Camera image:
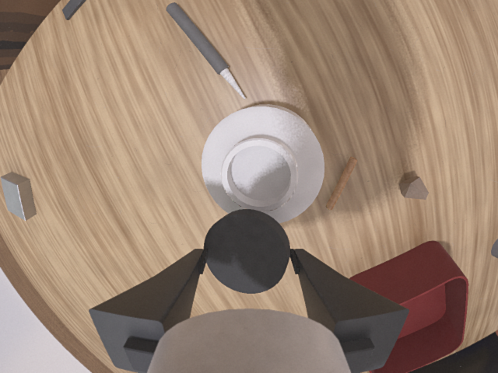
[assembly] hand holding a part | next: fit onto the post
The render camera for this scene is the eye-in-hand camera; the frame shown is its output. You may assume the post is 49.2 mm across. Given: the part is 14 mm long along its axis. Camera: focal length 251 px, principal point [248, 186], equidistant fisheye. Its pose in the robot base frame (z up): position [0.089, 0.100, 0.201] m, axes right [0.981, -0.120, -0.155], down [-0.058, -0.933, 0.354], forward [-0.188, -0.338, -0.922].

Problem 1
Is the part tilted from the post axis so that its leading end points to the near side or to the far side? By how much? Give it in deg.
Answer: 9° to the far side

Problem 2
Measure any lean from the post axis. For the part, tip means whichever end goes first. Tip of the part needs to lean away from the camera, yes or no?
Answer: No

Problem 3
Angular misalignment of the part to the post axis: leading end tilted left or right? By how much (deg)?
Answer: 11° right

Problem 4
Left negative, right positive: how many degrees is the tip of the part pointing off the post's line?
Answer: 11°

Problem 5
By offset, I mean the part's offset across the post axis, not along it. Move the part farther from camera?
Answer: No

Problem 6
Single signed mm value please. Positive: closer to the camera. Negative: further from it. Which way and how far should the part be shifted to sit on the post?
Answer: 44.1

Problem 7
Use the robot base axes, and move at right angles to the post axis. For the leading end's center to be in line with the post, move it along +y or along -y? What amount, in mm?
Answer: 43.9 mm +y

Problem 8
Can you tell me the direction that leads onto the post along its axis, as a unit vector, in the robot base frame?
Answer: [0.00, 0.00, -1.00]

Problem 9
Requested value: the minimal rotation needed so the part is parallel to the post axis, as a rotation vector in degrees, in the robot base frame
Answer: [12, 7, 0]

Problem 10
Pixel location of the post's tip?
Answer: [258, 177]

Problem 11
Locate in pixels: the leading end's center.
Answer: [249, 248]

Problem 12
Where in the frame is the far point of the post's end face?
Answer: [249, 209]

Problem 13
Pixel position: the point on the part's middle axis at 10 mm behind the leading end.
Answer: [245, 254]

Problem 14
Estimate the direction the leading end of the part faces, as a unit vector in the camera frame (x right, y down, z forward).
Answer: [0.29, -0.16, 0.94]

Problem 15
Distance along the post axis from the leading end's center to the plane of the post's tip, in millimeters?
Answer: 12.9 mm

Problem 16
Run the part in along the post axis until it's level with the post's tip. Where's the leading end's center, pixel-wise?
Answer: [252, 237]
